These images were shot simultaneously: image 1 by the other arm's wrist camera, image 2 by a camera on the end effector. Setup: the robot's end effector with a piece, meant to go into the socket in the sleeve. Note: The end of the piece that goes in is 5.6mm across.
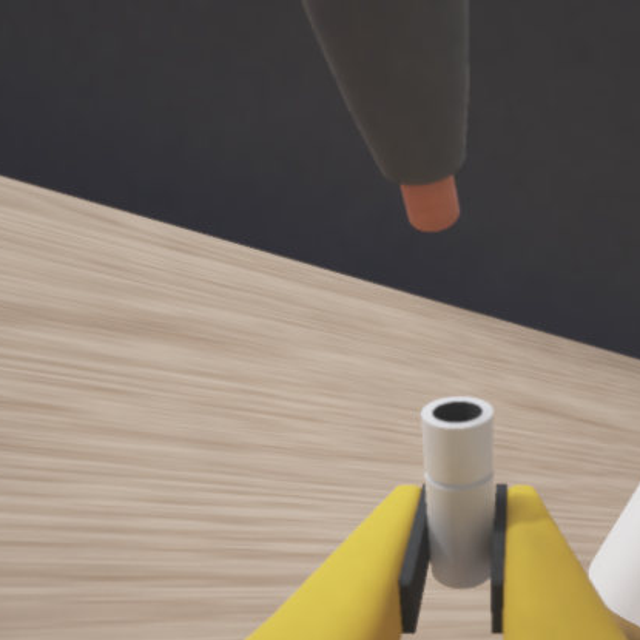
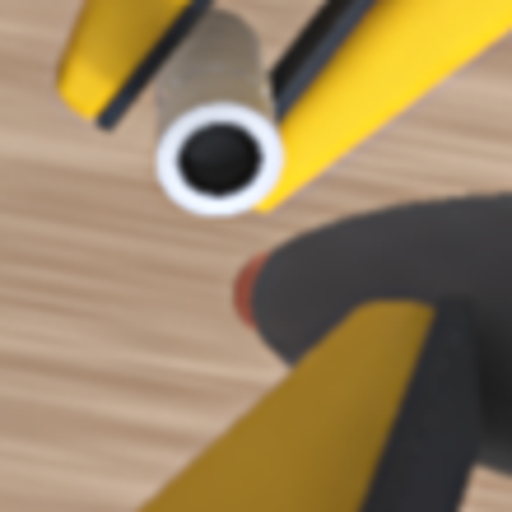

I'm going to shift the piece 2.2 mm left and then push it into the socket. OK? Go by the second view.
Not yet. Tilt the piece's tail end 22 degrees left and 18 degrees to the far side, pivoting on its tip. Then make that move, and push it straight in.
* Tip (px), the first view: (434, 216)
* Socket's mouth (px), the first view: (457, 411)
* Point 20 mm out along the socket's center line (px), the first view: (451, 257)
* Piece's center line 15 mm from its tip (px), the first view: (406, 86)
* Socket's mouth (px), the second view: (220, 160)
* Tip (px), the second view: (271, 291)
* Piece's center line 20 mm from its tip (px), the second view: (407, 312)
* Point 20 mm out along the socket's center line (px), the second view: (233, 268)
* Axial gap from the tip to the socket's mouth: 25.0 mm
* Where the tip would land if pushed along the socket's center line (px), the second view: (249, 153)
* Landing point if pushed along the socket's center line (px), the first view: (444, 417)

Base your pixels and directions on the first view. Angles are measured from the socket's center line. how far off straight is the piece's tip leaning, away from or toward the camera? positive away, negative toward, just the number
+27°

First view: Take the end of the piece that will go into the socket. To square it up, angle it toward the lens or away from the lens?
Toward the lens
